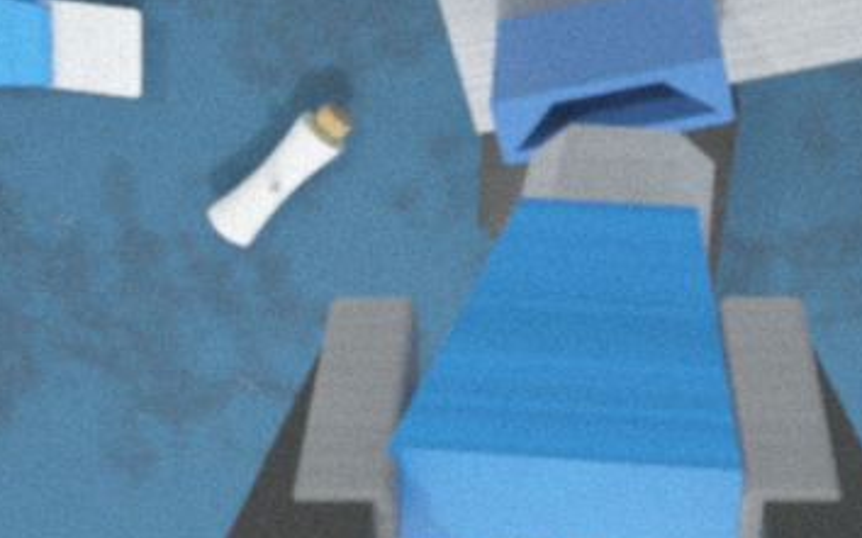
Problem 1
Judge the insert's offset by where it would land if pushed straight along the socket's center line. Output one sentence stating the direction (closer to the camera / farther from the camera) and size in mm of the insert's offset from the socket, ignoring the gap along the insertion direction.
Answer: The insert is 2.0 mm closer to the camera.
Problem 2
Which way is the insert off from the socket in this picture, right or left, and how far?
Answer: Right, 1.1 mm
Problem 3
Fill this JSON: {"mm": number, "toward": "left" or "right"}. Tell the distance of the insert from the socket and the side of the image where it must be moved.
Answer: {"mm": 1.1, "toward": "left"}
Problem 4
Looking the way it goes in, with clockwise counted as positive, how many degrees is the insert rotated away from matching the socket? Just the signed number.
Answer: +13
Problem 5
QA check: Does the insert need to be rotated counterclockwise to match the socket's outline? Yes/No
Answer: Yes
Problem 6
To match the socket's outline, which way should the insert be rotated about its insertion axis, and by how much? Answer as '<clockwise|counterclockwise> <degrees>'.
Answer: counterclockwise 13
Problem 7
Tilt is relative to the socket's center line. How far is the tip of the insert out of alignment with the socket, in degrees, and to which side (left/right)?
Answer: 6 degrees, right
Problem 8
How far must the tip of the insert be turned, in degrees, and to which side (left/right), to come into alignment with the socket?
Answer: 6 degrees, left
